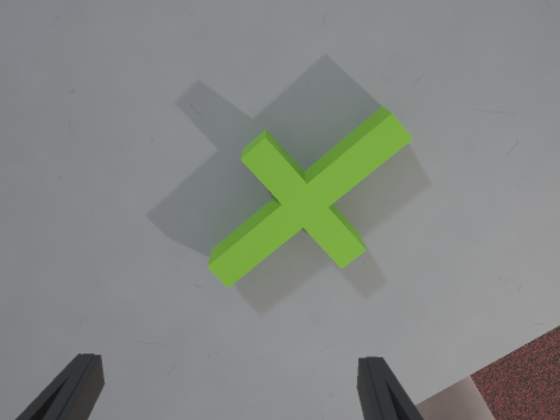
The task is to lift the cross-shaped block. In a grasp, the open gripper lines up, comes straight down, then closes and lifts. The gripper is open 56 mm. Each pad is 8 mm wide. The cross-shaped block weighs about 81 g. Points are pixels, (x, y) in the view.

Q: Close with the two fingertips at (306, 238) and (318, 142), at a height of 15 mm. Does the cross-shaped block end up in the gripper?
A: Yes
